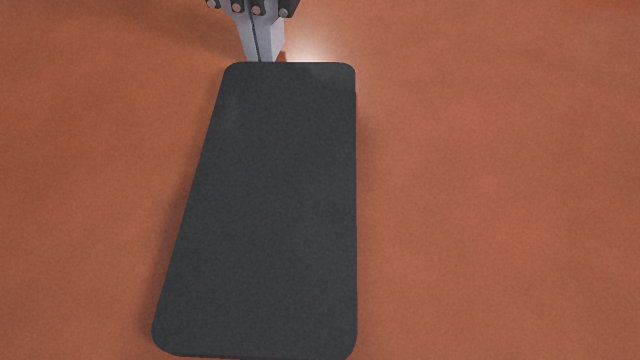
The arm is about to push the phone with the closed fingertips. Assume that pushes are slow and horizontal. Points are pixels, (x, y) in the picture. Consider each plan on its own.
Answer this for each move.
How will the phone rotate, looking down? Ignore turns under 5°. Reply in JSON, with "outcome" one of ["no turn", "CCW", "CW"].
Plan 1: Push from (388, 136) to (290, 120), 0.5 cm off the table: {"outcome": "CCW"}
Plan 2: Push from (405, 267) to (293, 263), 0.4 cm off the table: {"outcome": "CW"}
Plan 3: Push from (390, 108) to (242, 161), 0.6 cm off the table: {"outcome": "CCW"}
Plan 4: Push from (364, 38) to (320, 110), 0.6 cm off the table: {"outcome": "no turn"}
